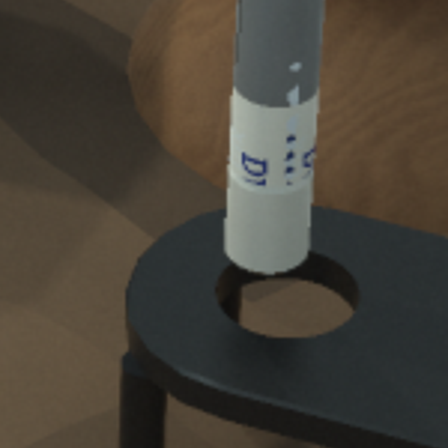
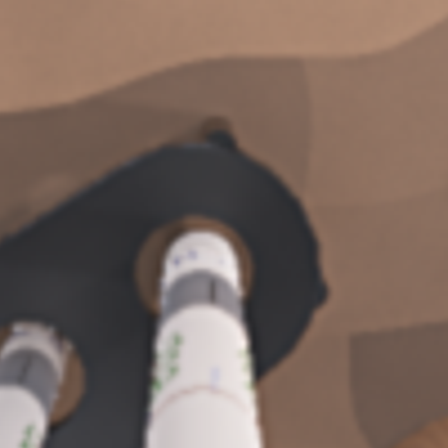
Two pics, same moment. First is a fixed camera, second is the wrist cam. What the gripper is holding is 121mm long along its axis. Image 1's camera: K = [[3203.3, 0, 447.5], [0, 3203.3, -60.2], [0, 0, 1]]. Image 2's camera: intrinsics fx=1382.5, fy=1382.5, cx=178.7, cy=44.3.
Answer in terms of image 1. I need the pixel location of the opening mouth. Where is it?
(287,292)
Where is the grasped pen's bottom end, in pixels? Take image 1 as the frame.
(266,254)
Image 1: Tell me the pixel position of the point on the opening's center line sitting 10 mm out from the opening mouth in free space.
(292,216)
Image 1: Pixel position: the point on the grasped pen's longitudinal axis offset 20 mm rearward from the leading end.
(275,98)
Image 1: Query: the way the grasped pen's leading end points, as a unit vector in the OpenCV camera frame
[-0.08, 0.85, 0.52]
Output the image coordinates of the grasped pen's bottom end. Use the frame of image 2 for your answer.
(200,265)
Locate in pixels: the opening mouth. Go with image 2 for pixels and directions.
(194,275)
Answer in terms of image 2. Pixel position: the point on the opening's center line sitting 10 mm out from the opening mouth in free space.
(194,293)
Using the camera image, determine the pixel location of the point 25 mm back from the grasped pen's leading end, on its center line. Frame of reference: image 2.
(201,314)
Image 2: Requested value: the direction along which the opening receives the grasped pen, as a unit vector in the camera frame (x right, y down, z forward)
[0.01, -0.05, 1.00]
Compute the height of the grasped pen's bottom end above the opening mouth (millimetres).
6
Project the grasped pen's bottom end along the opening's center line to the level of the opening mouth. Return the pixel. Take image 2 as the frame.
(200,256)
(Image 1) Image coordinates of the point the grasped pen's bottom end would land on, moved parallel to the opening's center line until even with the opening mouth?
(263,297)
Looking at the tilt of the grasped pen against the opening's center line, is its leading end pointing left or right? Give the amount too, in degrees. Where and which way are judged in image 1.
0°
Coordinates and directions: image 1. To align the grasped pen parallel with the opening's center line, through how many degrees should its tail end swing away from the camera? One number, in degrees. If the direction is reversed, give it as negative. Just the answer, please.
0
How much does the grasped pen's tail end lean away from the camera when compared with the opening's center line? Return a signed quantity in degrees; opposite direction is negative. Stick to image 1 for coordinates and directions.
0
